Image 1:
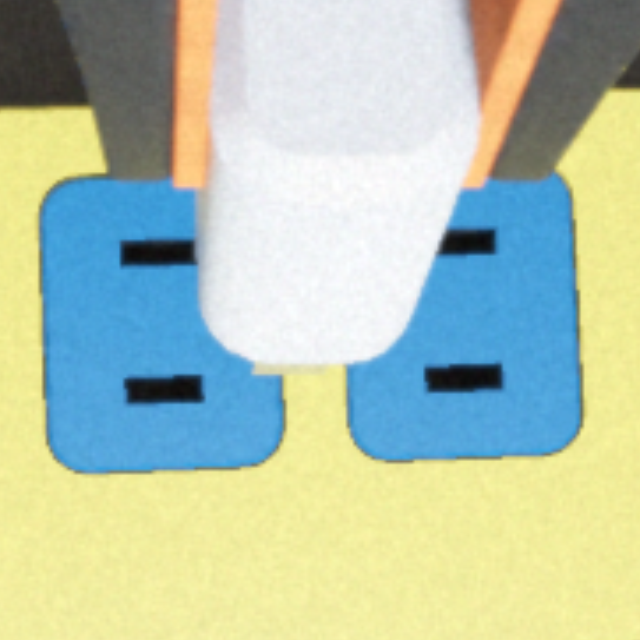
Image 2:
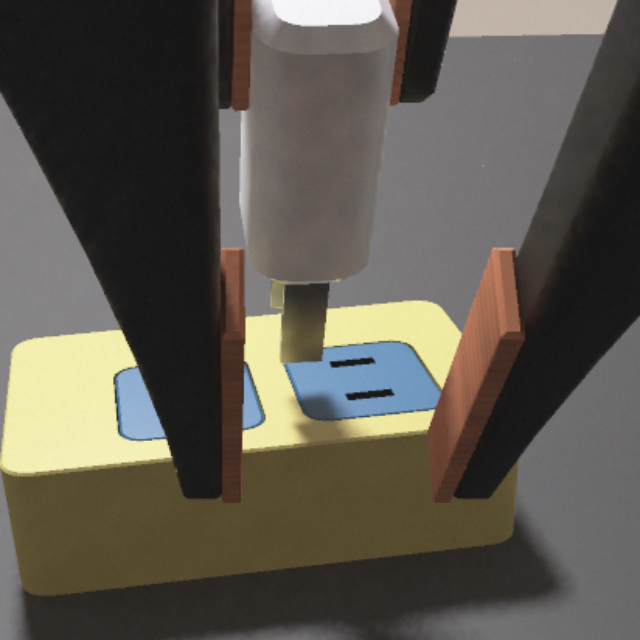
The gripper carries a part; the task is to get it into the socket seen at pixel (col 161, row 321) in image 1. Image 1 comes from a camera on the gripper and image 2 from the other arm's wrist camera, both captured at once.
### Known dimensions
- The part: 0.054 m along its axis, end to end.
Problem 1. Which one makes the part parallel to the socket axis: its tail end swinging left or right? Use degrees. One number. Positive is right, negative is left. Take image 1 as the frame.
2
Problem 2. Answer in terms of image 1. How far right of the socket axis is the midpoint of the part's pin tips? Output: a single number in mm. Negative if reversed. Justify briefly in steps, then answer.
Tip at [286, 298], socket at [161, 321]
Gap along the axis ≈ 9.5 mm
Pushed straight in, it lands at [274, 299]
Its miss has a component of 113.2 px right
Scale that way ≈ 10.74 px/mm
Offset = 113.2 / 10.74 = 10.5 mm
Answer: 10.5
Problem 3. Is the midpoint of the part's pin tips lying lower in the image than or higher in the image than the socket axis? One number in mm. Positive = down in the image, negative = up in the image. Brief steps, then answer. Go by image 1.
Tip at [286, 298], socket at [161, 321]
Gap along the axis ≈ 9.5 mm
Pushed straight in, it lands at [274, 299]
Its miss has a component of 21.6 px up in the image
Scale that way ≈ 10.78 px/mm
Offset = 21.6 / 10.78 = 2.0 mm
Answer: -2.0
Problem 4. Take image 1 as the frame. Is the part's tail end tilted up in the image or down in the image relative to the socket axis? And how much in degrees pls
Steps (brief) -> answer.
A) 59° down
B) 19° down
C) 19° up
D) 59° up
Tip at [286, 298]
50 mm back along its center line: [338, 39]
If it were straight, that would be at [378, 293]
The difference has a component of 257.6 px up in the image
At about 15.68 px/mm, that's 257.6 / 15.68 = 16.4 mm
Its tail end leans asin(16.4 / 50) = 19° that way, so its tip points down in the image
Answer: C
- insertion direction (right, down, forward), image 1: [-0.04, 0.06, 1.00]
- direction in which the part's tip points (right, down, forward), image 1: [0.00, 0.38, 0.92]
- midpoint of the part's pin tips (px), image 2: [295, 332]
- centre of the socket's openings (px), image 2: [360, 378]
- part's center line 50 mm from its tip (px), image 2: [318, 14]
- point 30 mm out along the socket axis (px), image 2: [360, 189]
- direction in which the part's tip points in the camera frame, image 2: [-0.01, 0.65, 0.76]
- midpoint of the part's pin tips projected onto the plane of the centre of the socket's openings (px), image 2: [297, 389]
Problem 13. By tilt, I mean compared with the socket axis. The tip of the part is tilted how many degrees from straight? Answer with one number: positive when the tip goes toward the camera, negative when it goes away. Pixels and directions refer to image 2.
-19°
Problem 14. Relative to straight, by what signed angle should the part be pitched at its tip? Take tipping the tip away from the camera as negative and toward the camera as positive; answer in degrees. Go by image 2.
+19°
